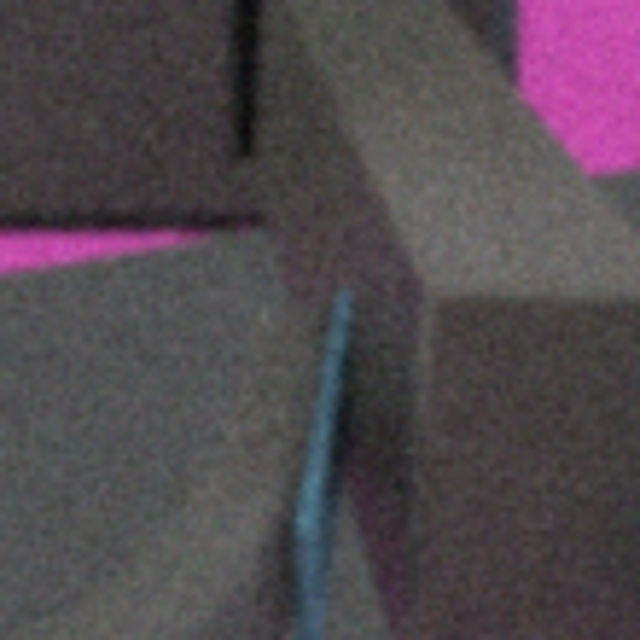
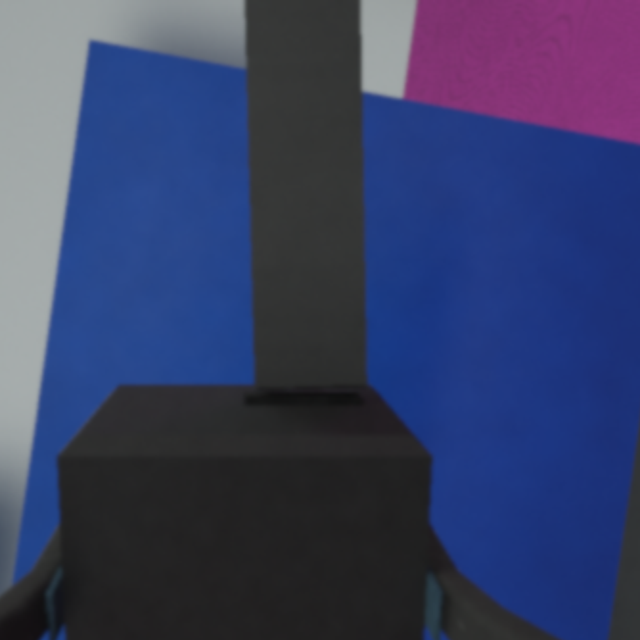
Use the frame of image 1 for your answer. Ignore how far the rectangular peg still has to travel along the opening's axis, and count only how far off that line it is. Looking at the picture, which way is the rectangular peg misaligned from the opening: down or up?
Down
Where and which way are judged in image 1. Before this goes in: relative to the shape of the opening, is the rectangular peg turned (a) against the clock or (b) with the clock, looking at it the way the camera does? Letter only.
b
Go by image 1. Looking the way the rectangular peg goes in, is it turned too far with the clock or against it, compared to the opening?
With it
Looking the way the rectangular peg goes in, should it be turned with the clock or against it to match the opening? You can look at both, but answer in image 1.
Against it
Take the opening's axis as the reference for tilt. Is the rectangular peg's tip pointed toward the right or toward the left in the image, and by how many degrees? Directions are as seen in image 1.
Toward the left, 9°
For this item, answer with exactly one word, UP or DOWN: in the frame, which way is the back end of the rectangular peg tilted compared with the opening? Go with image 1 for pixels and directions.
UP
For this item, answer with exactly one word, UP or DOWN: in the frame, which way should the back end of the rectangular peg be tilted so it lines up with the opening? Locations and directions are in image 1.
DOWN
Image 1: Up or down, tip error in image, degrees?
Down 2°
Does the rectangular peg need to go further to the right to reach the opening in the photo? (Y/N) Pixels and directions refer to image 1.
N
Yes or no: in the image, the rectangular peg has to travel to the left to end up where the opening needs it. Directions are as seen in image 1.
Yes
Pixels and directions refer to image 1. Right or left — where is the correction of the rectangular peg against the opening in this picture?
Left
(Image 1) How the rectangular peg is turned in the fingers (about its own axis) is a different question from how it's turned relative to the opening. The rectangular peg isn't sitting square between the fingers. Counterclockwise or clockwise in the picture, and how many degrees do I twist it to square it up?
Counterclockwise, 3°
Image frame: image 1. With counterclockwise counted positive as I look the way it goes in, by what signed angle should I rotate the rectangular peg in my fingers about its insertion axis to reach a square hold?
3°
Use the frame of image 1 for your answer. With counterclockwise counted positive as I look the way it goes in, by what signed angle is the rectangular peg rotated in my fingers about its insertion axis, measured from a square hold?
-3°
